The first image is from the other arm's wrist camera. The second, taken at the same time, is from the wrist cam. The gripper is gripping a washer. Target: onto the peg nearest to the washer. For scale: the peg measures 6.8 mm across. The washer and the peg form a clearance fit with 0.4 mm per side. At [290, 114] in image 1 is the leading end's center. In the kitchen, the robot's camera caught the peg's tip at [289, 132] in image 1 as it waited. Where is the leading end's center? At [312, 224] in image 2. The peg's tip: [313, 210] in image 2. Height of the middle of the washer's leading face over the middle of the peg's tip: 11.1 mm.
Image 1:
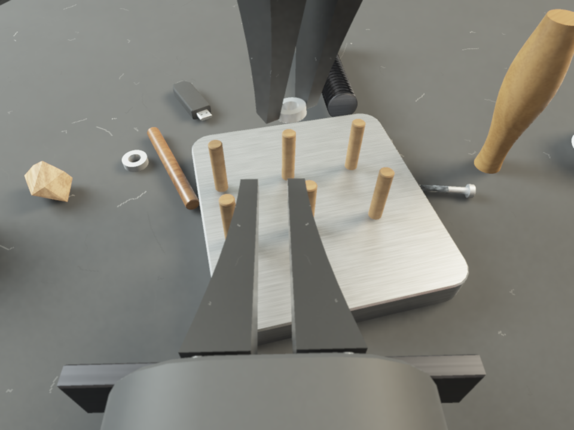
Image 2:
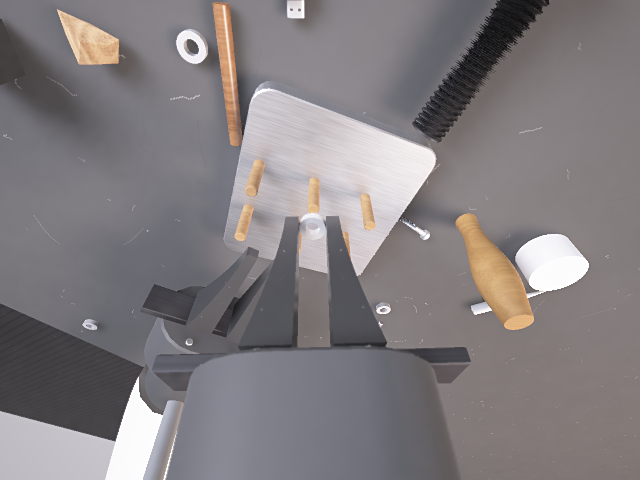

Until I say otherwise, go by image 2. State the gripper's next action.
Swing the washer's tail end 3° right and 7° away from the camera, pivoting on its leading end. Shift the washer 1 mm towards the camera. Then push it straight on.
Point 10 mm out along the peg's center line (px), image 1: [289, 115]
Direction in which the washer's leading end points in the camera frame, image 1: [0.09, 0.69, 0.71]
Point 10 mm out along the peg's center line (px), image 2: [312, 221]
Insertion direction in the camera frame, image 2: [0.00, -0.69, 0.73]
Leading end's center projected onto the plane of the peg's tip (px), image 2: [313, 211]
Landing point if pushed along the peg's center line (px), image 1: [290, 133]
